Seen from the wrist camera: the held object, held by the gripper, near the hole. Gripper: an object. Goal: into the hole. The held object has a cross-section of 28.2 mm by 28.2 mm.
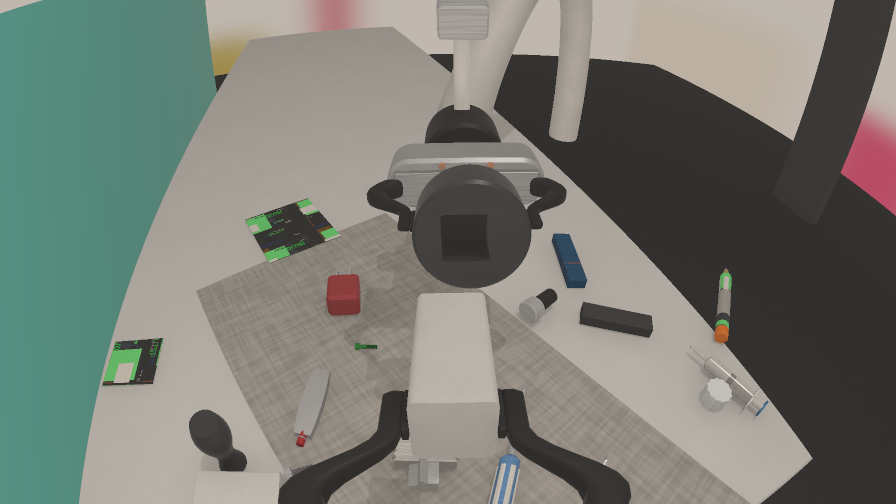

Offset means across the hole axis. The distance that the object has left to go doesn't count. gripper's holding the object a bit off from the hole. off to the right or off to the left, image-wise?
to the left
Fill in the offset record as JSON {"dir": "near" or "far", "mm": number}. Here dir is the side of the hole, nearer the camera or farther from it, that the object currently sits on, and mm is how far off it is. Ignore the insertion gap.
{"dir": "far", "mm": 7.9}
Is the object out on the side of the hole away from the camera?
Yes
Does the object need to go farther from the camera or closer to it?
Closer to the camera, by 7.9 mm.
